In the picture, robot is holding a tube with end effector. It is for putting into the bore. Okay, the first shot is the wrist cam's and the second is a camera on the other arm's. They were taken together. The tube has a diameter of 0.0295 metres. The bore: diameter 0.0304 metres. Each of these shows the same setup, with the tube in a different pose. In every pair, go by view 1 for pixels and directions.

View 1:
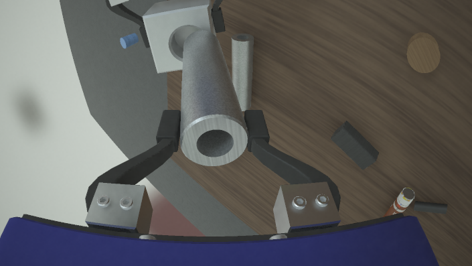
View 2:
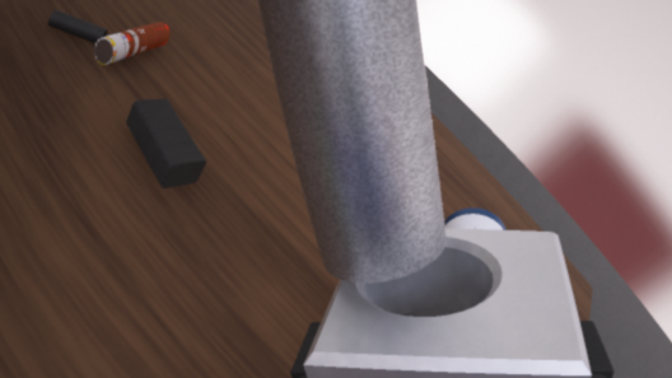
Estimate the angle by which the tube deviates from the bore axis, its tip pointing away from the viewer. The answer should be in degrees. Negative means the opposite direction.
+3
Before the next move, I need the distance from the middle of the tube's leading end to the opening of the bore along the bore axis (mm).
5.3 mm

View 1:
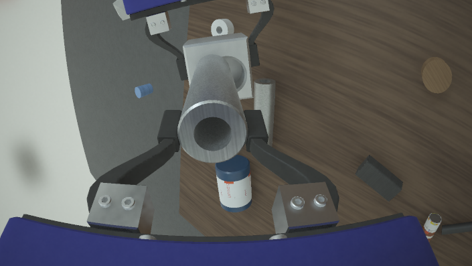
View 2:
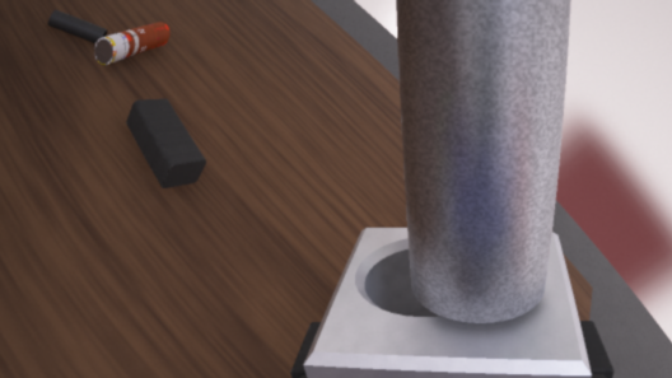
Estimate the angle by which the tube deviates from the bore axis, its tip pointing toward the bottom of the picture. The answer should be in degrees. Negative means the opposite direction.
0
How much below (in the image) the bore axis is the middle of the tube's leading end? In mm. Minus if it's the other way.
-4.0
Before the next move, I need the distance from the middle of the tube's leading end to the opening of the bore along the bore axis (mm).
1.5 mm
